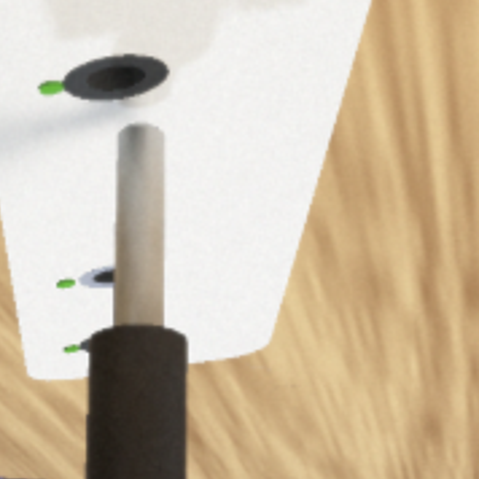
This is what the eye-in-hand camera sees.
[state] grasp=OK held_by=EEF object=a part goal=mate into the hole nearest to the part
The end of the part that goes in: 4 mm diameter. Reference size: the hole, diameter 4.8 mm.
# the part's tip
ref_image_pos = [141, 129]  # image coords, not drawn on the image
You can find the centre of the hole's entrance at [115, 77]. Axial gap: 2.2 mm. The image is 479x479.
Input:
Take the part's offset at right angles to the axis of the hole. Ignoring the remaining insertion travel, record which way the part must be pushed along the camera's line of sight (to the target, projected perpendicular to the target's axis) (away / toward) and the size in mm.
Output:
Toward, 6.1 mm

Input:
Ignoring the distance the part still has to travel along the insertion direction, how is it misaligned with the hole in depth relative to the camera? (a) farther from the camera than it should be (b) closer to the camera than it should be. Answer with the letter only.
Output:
a

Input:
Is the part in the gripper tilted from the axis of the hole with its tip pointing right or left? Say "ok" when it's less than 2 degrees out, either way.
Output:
right

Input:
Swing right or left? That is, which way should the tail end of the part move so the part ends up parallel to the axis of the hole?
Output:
right

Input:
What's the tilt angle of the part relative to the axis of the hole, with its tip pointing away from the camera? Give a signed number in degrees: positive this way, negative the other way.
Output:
3.4

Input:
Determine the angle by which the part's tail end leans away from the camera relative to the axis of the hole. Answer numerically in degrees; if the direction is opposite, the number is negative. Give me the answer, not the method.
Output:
-3.4
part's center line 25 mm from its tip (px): [137, 429]
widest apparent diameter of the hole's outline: 60 px
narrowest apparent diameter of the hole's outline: 24 px
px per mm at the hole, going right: 12.6
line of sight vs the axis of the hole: 66.0 degrees
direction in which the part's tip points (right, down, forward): [0.00, -0.89, 0.47]
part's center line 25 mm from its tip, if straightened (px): [185, 430]
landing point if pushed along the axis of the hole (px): [137, 105]
